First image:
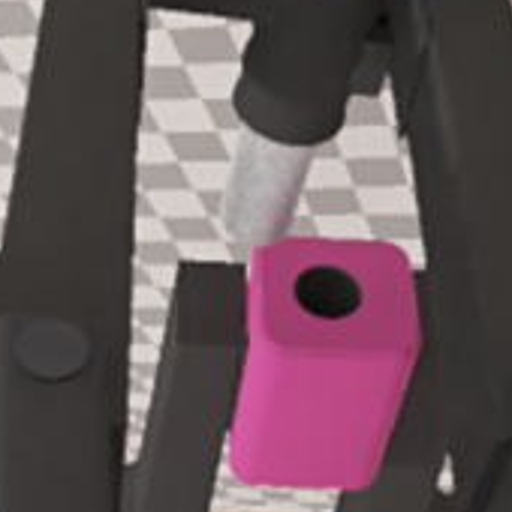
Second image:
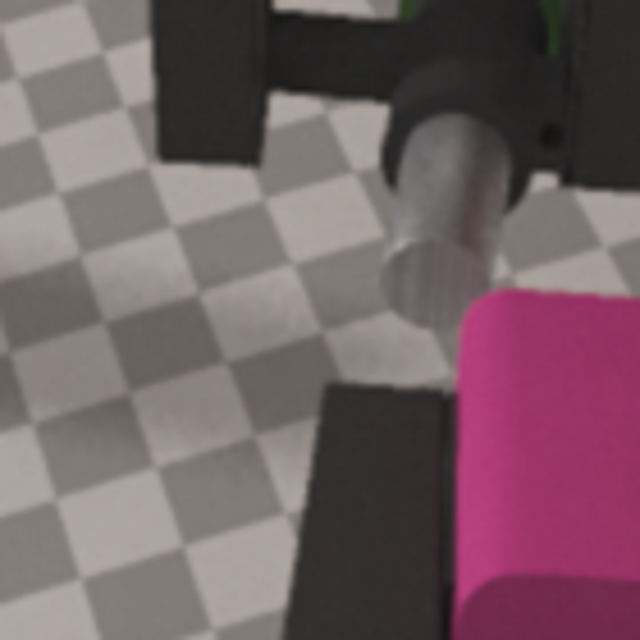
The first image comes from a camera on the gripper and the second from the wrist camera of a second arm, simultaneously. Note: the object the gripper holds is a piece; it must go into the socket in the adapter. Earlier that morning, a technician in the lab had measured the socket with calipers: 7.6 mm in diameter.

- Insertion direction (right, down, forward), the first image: [0.00, 0.73, 0.69]
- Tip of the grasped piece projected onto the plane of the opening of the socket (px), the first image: [242, 290]
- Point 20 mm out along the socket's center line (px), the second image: [571, 228]
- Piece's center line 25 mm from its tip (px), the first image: [309, 34]
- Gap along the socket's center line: 0.0113 m
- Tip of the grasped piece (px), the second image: [434, 285]
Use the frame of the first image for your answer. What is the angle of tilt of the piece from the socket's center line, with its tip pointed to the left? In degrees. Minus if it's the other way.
5
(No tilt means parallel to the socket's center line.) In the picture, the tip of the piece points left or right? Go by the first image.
left
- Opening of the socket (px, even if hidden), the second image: [584, 402]
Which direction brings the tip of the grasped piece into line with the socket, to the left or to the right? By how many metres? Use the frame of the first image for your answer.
Right, 0.0090 m
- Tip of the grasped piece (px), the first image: [254, 219]
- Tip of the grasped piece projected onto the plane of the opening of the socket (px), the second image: [432, 388]
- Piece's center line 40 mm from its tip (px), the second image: [482, 12]
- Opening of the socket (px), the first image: [328, 291]
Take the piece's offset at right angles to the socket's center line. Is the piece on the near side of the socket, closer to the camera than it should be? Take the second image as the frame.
Yes
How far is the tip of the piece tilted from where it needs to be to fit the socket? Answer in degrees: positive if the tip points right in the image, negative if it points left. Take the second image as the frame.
-5°
